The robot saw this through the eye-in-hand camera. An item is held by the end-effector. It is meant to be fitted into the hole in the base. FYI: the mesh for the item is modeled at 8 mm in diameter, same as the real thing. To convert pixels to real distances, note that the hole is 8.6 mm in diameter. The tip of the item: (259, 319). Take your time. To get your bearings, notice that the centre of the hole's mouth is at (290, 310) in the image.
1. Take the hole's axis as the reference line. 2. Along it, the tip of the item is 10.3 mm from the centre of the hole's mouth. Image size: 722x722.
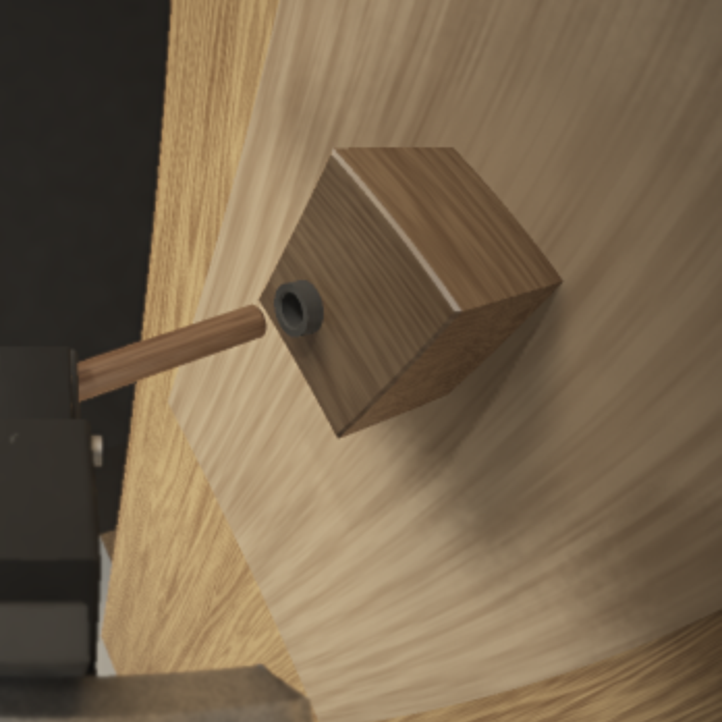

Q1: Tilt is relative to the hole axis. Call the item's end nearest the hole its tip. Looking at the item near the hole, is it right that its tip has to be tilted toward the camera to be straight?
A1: No
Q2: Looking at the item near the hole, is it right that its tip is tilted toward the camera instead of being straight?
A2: Yes
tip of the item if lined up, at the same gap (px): (256, 318)
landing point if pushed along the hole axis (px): (293, 311)
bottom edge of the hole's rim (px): (294, 327)
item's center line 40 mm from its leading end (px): (98, 375)
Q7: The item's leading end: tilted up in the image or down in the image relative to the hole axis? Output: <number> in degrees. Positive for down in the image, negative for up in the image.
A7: -5
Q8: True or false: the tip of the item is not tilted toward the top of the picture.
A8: False
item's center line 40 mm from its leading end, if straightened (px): (99, 358)
